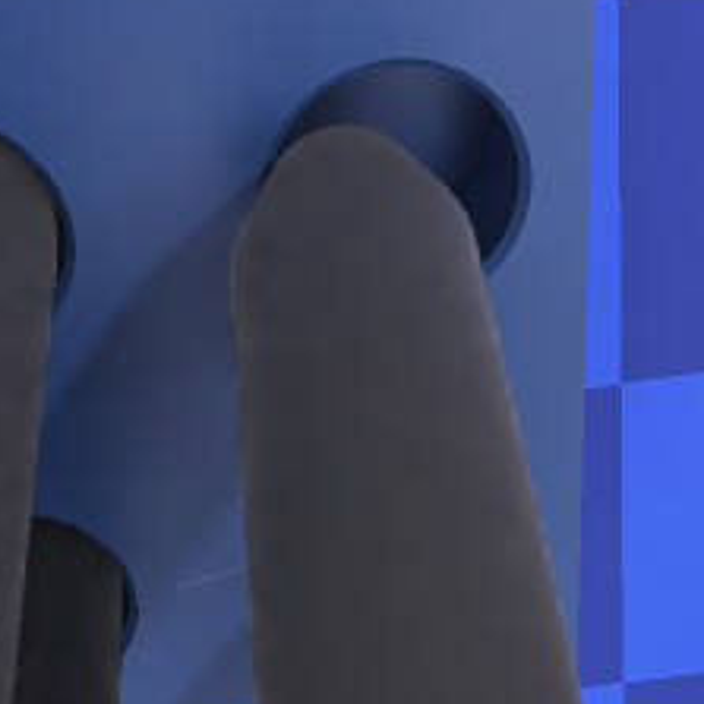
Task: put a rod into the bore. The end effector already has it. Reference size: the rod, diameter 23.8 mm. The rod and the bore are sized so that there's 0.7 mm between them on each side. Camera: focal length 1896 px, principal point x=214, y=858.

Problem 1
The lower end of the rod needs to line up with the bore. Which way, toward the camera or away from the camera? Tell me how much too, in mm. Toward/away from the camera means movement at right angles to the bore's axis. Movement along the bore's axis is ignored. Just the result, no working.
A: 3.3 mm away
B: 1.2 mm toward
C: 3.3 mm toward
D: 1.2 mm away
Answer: D
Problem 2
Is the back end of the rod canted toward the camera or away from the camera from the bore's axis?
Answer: away
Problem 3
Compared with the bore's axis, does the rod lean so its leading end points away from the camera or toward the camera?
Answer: toward
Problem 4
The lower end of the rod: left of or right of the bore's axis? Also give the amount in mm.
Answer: left, 5.3 mm
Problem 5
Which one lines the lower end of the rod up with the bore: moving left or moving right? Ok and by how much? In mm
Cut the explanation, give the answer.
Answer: right, 5.3 mm
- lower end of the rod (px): x=341, y=197
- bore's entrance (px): x=395, y=195
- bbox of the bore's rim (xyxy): [270, 69, 519, 309]
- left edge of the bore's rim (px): x=272, y=219
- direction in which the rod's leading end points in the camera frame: [-0.03, -0.74, 0.67]
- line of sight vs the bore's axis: 26°
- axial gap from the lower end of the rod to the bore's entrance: 0.6 mm
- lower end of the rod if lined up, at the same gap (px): x=395, y=198
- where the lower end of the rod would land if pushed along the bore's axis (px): x=341, y=194
